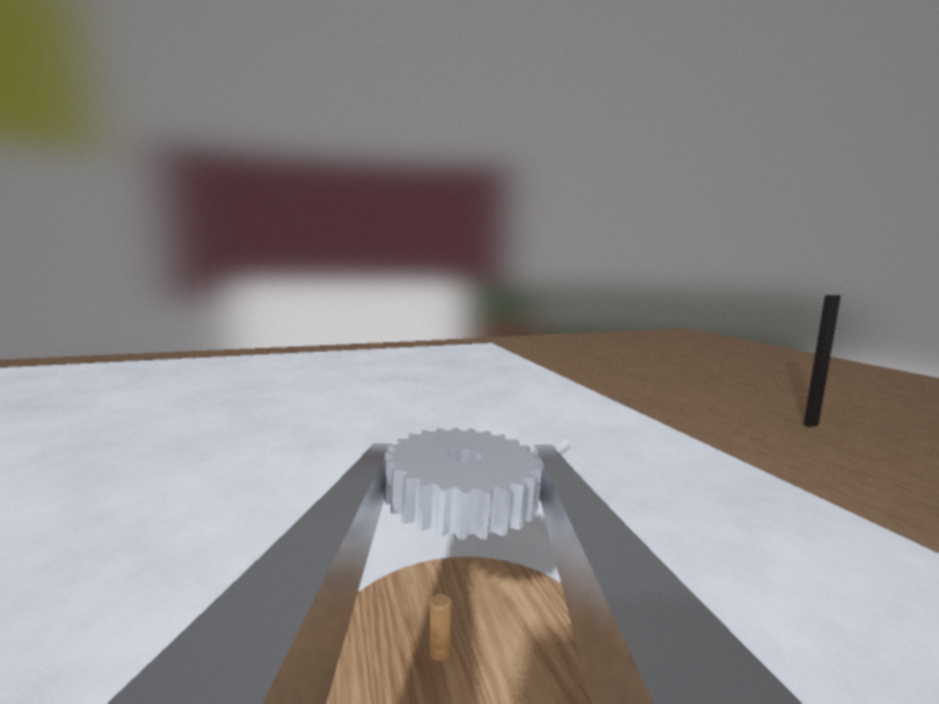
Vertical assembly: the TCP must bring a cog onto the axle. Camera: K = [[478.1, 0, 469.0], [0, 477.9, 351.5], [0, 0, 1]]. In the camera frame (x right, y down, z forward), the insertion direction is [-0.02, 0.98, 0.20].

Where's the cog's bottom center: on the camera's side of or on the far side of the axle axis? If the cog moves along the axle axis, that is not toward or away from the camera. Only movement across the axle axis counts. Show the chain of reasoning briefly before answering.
Bottom at (461, 494), axle at (440, 600)
Gap along the axis ≈ 38.2 mm
Pushed straight on, it lands at (459, 613)
Its miss has a component of 13.3 px towards the camera
Scale that way ≈ 2.4 px/mm
Offset = 13.3 / 2.4 = 5.5 mm
So: Camera's side
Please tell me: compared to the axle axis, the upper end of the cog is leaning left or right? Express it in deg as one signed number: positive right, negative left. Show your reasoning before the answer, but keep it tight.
Bottom at (461, 494)
10 mm back along its center line: (463, 461)
If it were straight, that would be at (462, 461)
The difference has a component of 1.9 px right
At about 3.62 px/mm, that's 1.9 / 3.62 = 0.5 mm
Its upper end leans asin(0.5 / 10) = 3° that way, so its bottom points left
So: +3
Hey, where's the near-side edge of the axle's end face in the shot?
(440, 606)
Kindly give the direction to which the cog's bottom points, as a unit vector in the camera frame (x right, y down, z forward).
[-0.07, 0.98, 0.19]
